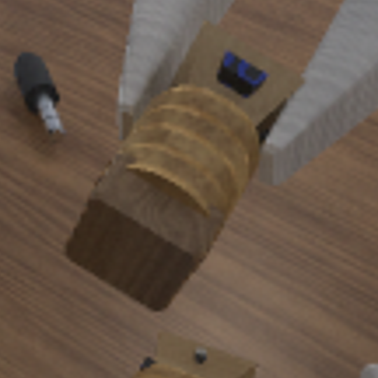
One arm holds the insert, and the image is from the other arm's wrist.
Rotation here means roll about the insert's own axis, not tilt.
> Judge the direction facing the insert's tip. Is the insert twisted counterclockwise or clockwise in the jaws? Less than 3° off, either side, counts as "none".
clockwise
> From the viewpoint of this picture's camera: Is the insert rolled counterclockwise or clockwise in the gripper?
clockwise
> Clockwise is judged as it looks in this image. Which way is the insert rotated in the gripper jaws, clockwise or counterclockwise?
clockwise
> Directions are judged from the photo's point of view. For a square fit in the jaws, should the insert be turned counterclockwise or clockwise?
counterclockwise
